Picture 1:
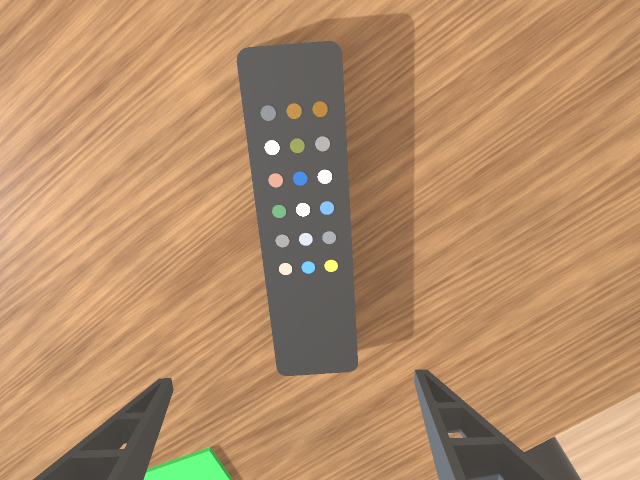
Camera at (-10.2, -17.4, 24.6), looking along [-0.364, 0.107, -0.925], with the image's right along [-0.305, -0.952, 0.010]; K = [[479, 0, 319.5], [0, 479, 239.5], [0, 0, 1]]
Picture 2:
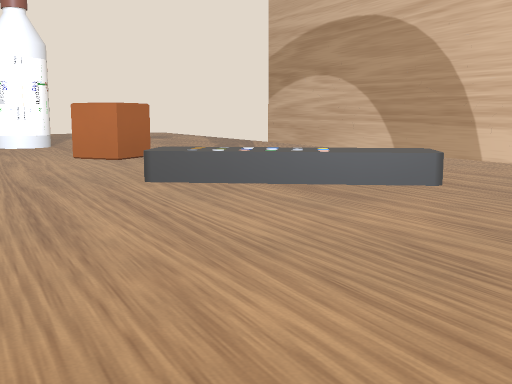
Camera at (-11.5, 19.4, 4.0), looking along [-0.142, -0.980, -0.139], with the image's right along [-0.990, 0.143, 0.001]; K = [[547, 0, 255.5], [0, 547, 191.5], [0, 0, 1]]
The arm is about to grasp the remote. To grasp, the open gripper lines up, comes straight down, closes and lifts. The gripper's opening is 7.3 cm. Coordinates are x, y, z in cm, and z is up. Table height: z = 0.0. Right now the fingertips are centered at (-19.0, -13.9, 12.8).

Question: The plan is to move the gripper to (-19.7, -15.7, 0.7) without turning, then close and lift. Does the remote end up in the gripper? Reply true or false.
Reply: false

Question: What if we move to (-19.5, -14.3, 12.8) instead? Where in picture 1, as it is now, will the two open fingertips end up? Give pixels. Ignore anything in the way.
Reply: (190, 395) and (430, 386)

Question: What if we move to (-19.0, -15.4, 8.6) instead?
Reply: (238, 301) and (430, 294)

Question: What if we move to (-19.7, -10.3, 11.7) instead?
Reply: (93, 405) and (310, 398)

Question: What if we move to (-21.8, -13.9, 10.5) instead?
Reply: (221, 401) and (420, 395)
